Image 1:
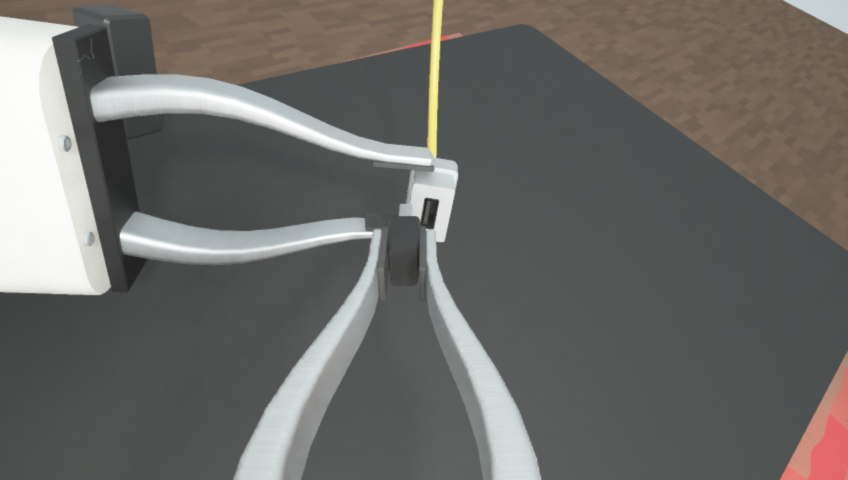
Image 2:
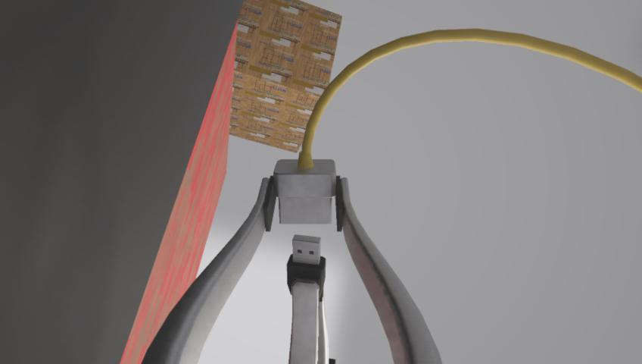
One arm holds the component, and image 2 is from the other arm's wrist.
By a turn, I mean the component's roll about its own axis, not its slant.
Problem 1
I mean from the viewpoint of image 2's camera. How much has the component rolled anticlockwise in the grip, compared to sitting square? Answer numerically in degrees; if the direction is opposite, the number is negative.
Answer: 0.0
